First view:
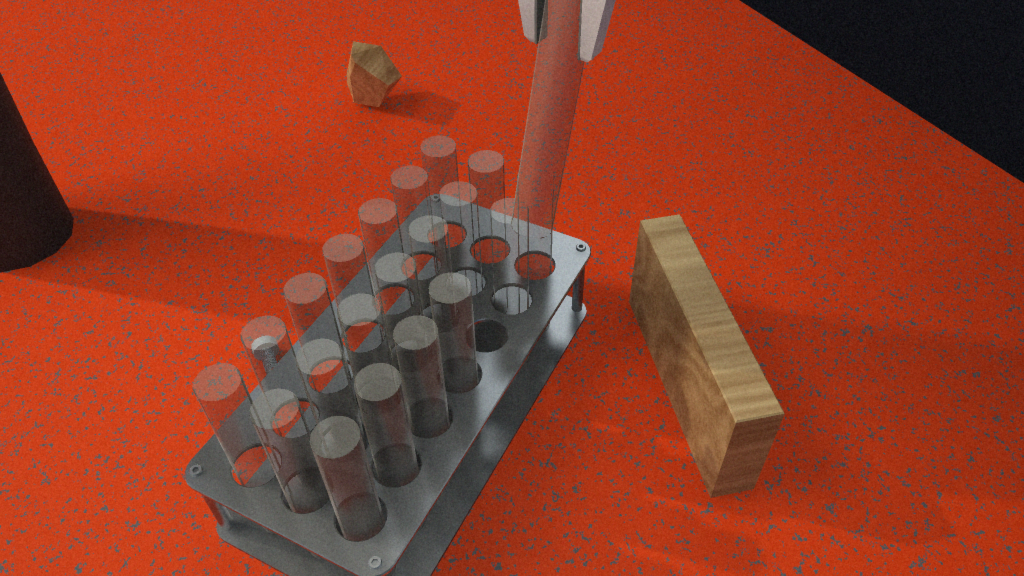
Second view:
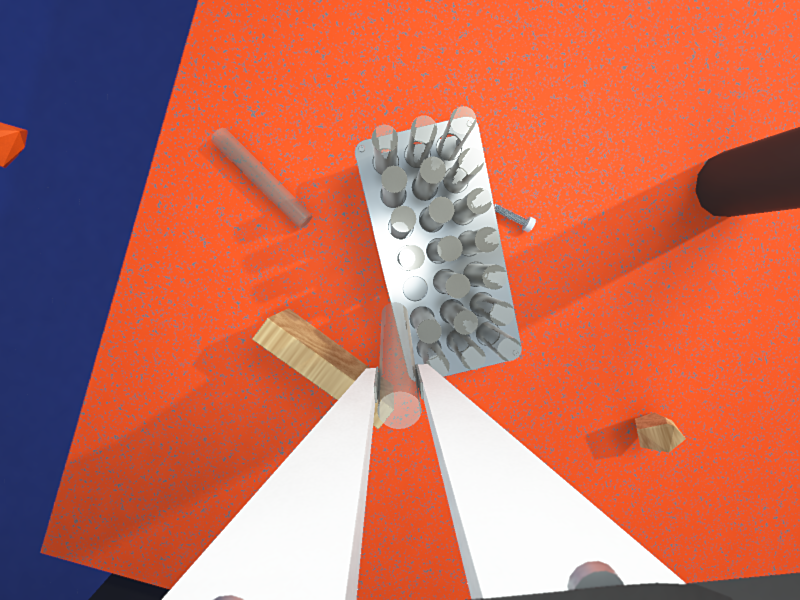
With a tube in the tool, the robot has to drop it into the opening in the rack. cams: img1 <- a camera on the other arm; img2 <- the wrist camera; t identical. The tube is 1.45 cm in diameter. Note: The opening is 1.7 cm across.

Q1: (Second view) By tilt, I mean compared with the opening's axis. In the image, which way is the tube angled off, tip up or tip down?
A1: Tip up
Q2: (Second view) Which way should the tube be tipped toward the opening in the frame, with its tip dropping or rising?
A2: dropping
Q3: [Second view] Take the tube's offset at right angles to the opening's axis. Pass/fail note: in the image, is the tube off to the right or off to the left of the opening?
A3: Off to the left
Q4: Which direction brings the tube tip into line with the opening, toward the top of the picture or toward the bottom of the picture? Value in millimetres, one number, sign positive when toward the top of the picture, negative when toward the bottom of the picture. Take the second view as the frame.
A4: 9.4
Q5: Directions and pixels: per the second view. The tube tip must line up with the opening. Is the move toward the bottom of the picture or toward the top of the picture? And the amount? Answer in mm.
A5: 9.4 mm up
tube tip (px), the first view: (531, 228)
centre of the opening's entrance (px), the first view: (486, 334)
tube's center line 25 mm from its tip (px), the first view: (542, 163)
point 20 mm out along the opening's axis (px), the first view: (484, 301)
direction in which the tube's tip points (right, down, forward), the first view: [-0.14, 0.79, 0.60]
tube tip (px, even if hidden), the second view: (394, 313)
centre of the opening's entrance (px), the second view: (415, 288)
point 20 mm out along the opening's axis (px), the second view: (417, 290)
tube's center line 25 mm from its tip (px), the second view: (395, 332)
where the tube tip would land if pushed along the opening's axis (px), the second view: (393, 302)
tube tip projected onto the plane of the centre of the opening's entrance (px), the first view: (530, 339)
